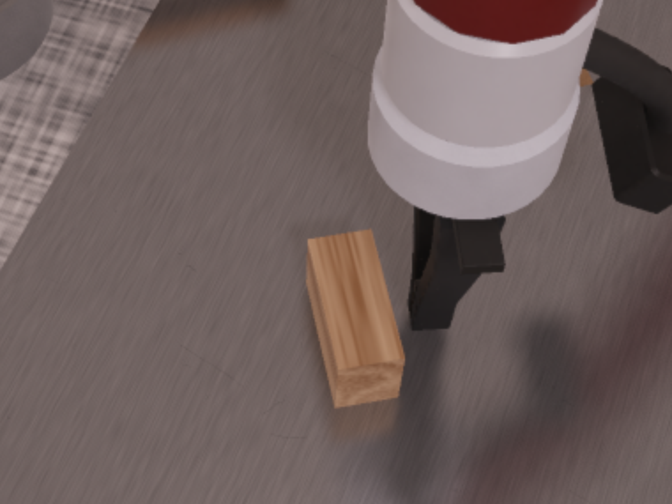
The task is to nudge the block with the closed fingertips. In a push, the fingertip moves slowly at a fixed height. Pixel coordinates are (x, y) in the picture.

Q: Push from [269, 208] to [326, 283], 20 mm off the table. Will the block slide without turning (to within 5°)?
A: Yes.
